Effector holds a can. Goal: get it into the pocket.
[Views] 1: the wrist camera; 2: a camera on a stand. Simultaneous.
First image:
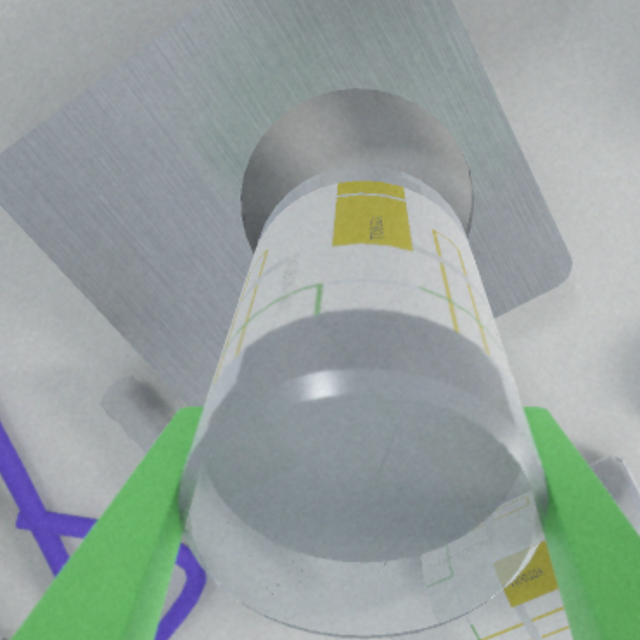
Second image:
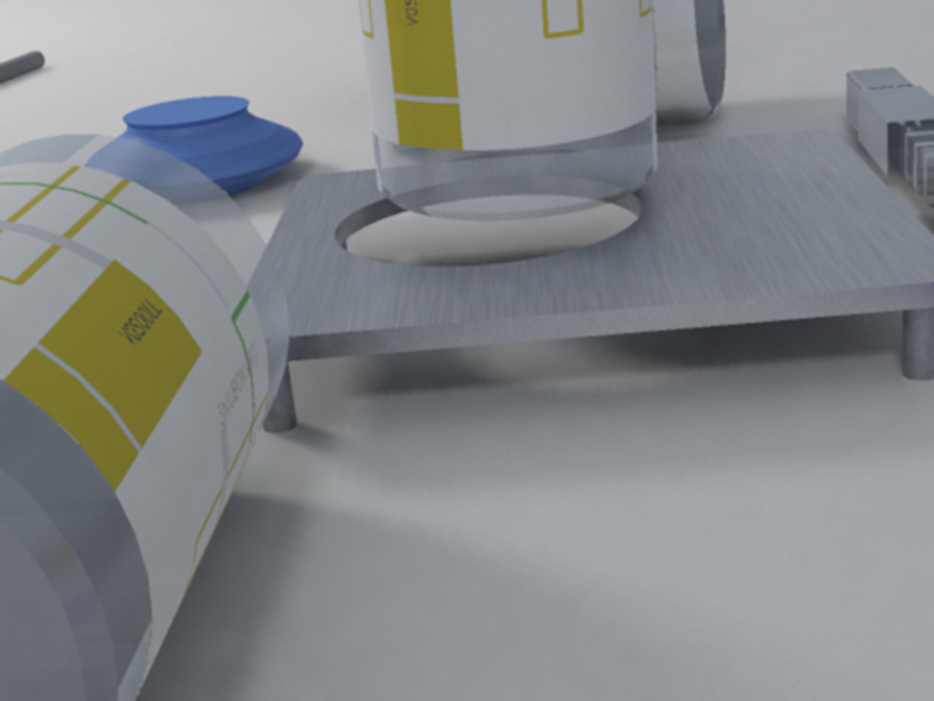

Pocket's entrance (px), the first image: [357, 212]
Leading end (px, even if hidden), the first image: [363, 269]
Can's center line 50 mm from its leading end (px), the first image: [363, 393]
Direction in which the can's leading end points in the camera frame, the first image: [0.00, -0.56, 0.83]
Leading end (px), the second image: [517, 182]
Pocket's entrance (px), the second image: [487, 217]
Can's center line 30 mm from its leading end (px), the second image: [505, 9]
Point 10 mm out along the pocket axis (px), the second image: [482, 159]
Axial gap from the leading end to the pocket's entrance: 3 mm
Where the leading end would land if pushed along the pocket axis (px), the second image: [518, 196]
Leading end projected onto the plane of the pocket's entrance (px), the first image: [363, 264]

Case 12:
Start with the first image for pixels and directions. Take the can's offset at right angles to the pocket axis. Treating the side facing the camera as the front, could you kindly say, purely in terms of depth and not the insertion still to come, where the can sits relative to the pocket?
Behind it

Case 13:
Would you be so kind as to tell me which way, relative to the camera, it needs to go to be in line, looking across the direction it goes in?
Toward the camera

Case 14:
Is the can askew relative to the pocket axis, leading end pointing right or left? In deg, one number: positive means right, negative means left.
1.1

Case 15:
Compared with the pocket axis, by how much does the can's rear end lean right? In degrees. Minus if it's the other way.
-1.1

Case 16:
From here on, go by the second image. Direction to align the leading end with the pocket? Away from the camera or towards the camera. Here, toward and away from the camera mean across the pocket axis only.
Towards

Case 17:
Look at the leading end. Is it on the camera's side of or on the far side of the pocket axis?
Far side
